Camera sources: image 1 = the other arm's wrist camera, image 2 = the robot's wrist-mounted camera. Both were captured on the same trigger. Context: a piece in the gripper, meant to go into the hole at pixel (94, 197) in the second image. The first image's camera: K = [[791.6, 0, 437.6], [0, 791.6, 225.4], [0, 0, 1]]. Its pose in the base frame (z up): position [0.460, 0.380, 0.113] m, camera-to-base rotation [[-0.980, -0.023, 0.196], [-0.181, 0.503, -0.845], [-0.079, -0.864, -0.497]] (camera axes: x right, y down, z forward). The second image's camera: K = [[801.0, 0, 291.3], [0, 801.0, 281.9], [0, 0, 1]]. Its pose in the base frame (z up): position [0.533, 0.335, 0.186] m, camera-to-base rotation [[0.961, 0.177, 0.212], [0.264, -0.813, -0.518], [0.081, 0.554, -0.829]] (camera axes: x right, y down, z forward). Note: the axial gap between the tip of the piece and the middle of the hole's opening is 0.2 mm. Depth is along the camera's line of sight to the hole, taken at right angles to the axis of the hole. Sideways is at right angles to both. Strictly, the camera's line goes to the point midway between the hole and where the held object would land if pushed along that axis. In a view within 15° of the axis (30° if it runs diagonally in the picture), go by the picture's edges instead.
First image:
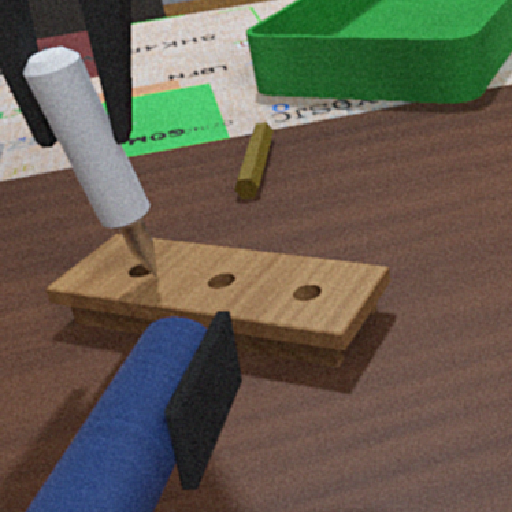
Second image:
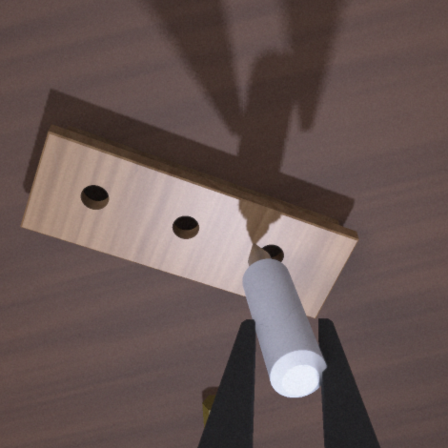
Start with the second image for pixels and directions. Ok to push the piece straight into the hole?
No. Swing the piece's back end 6° to the left and 5° away from the viewer, pivoting on its tip. Move the piece 39.6 mm to the left and 9.3 mm toward the viewer. Then slide it straight in.
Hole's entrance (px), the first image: (307, 292)
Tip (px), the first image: (155, 275)
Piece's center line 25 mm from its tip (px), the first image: (113, 189)
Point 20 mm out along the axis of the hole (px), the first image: (292, 216)
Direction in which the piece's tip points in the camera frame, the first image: [0.19, 0.81, 0.55]
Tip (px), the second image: (254, 244)
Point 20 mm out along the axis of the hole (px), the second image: (83, 240)
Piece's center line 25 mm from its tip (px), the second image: (271, 294)
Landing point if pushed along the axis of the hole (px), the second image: (254, 244)
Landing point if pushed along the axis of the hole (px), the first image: (156, 275)
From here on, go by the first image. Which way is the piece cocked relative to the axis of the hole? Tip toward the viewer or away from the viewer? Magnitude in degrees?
2° away
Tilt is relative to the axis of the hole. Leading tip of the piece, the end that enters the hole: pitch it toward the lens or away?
Toward the lens
